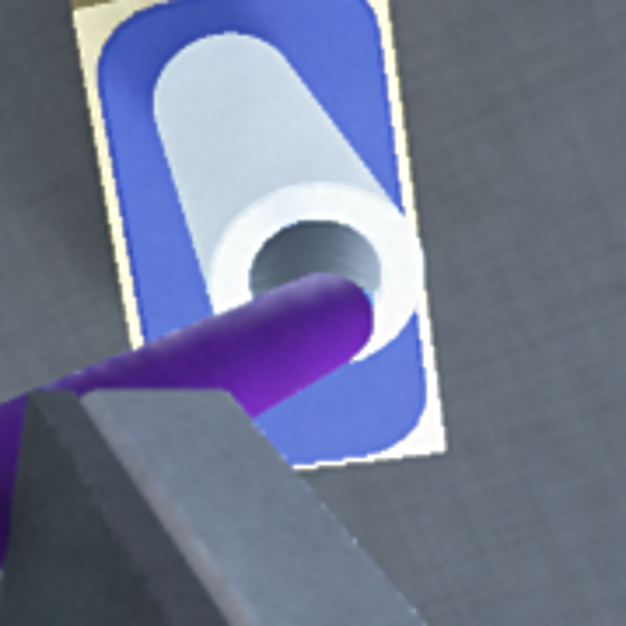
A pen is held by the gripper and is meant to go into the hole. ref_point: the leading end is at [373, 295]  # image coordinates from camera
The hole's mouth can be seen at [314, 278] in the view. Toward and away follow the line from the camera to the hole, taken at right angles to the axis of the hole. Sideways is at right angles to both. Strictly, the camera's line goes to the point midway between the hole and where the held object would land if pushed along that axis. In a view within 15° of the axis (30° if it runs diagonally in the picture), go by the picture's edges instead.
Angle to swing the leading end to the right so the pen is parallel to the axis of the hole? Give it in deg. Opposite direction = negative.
-16

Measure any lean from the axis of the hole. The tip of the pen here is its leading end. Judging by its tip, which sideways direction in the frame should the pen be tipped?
Left

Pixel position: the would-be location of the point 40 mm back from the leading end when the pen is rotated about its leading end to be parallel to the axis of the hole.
[484, 481]

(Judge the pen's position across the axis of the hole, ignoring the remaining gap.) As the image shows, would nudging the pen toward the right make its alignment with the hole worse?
Yes

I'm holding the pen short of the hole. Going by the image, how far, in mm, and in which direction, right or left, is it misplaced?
3.5 mm, right

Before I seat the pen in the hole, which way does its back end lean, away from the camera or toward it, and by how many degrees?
Toward the camera, by 20 degrees.

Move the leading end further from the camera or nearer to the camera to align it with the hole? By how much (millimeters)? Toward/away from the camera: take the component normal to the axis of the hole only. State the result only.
Nearer, 3.1 mm

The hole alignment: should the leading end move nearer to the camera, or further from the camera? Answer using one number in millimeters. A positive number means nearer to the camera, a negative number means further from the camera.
3.1

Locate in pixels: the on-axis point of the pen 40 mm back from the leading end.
[227, 368]

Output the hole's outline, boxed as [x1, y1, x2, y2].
[248, 219, 382, 336]

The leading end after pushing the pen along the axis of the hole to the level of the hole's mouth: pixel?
[370, 290]

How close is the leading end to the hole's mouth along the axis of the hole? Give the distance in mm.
1.4 mm

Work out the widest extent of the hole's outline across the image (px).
135 px

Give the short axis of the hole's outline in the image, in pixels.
115 px
